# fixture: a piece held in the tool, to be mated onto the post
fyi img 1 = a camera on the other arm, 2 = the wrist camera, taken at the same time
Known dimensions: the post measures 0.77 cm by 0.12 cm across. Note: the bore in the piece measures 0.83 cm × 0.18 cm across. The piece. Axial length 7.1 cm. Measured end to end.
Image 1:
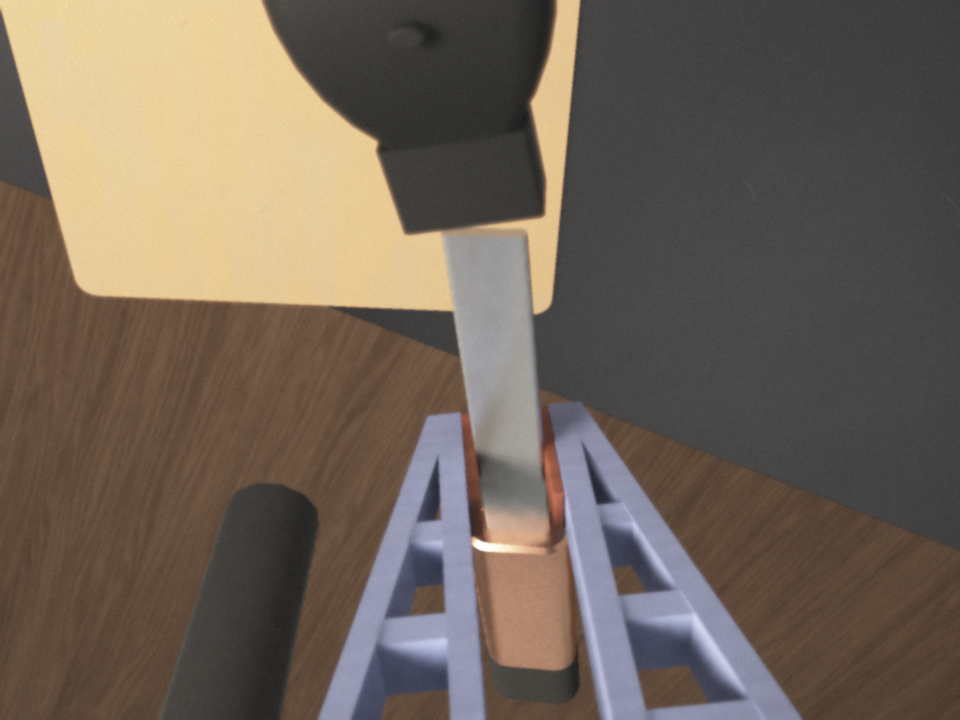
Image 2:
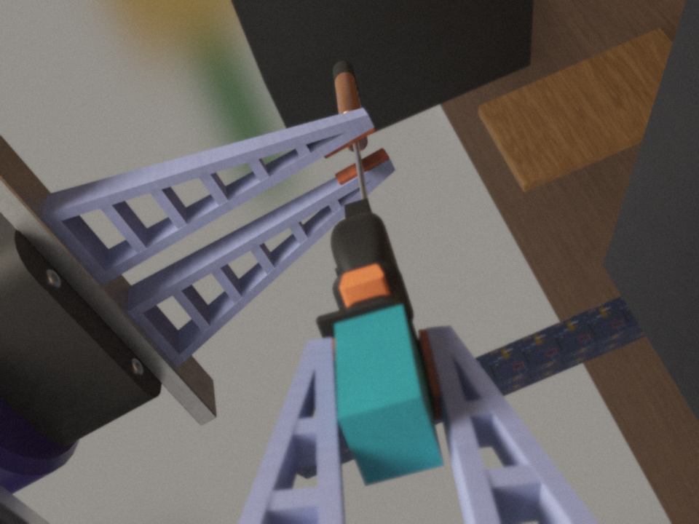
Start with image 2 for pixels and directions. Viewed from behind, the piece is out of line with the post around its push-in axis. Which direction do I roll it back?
Clockwise

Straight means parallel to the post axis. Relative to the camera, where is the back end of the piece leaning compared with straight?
Toward the camera

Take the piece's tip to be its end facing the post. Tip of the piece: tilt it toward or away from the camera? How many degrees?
Toward, 7°

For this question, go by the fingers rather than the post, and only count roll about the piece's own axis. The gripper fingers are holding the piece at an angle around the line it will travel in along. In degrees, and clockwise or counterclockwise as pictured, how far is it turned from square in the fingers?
12 degrees, counterclockwise

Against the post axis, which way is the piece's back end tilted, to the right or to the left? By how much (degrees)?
0 deg

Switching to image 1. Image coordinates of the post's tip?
(484, 232)

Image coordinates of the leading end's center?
(476, 209)

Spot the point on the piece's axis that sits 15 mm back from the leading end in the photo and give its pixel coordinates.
(432, 46)

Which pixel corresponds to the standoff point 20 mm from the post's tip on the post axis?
(459, 18)

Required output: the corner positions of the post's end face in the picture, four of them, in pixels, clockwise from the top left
(443, 227), (527, 228), (525, 237), (440, 235)

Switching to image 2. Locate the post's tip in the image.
(367, 215)

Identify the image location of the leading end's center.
(363, 224)

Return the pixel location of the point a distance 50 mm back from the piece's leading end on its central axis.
(380, 353)

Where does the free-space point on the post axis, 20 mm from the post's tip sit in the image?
(375, 265)

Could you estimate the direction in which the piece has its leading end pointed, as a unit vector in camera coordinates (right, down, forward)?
[-0.04, -0.46, 0.89]

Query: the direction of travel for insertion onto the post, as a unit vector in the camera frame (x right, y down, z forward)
[-0.06, -0.56, 0.83]

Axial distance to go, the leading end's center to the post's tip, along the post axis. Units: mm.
3.5 mm

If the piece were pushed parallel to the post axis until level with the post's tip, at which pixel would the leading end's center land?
(362, 216)

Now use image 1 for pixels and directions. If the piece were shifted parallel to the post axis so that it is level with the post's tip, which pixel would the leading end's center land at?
(480, 241)

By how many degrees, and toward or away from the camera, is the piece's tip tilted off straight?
2 degrees, toward the camera.
